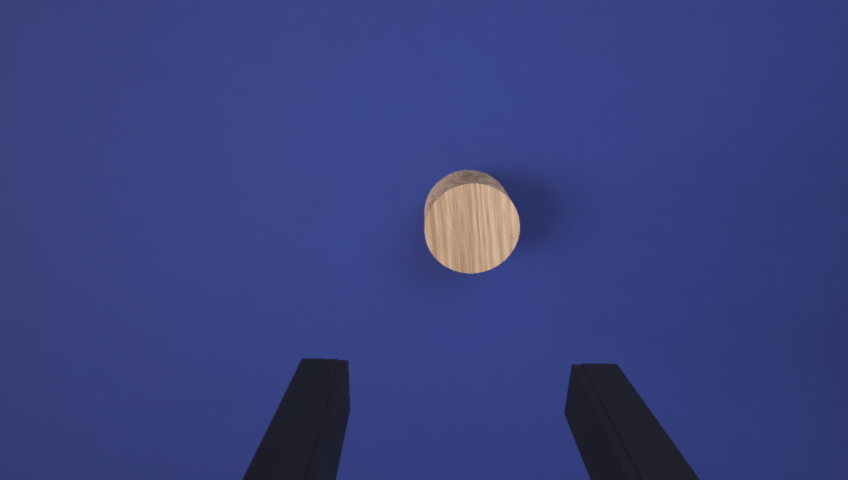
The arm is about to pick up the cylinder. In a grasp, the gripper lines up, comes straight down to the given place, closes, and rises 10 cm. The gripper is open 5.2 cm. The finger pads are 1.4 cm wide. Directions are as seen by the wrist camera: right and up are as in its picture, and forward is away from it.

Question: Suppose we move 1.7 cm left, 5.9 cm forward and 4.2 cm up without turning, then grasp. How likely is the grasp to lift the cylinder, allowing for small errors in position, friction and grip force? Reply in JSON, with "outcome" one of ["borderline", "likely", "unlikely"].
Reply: {"outcome": "unlikely"}

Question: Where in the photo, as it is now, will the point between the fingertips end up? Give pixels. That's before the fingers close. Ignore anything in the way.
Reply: (399, 219)

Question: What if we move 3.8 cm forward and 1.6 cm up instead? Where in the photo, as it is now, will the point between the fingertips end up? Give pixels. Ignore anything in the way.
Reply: (450, 300)
